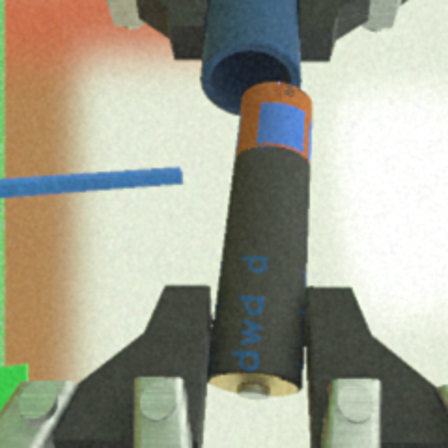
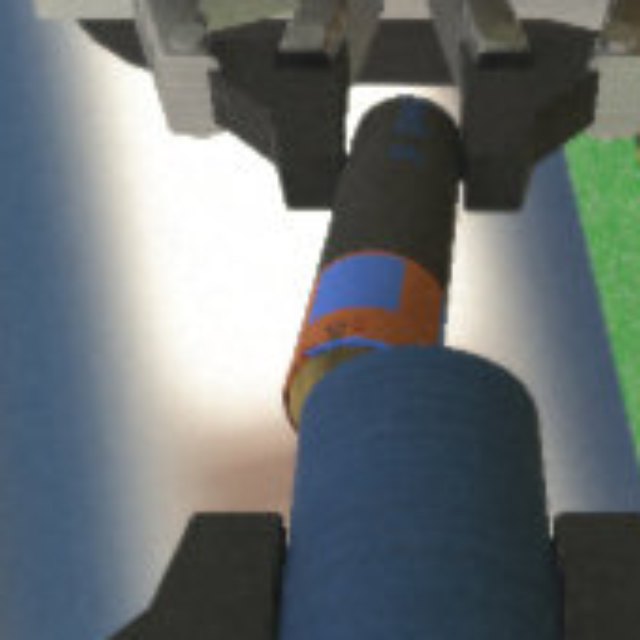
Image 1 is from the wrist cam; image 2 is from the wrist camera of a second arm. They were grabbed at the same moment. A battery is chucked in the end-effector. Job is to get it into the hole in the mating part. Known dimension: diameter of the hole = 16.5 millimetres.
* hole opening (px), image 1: [250, 82]
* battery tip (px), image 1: [277, 102]
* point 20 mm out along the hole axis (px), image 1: [248, 158]
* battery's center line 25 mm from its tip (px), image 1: [267, 221]
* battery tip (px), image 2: [359, 405]
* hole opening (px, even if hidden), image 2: [419, 422]
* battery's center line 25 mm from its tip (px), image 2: [387, 252]
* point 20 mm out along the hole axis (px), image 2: [419, 256]
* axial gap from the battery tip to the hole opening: 4 mm
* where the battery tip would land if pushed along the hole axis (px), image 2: [358, 438]
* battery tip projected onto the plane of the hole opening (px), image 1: [277, 90]
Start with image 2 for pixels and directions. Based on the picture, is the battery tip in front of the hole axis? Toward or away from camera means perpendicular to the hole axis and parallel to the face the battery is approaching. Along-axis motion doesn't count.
no
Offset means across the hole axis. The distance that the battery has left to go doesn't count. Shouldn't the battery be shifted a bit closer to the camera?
Yes
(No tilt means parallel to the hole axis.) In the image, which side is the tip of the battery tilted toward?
Left
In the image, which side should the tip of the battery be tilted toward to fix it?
Right
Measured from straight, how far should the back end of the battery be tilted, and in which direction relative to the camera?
12°, toward the camera
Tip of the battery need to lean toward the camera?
No
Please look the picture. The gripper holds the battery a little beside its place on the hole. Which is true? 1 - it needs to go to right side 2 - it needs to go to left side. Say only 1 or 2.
1
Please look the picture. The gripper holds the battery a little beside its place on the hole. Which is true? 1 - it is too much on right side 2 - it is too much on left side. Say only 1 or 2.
2
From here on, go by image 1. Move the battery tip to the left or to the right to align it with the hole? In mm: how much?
5 mm left
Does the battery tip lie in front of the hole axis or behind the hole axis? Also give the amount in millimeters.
2 mm behind
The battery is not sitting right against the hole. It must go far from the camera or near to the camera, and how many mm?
Near to the camera, by 2 mm.
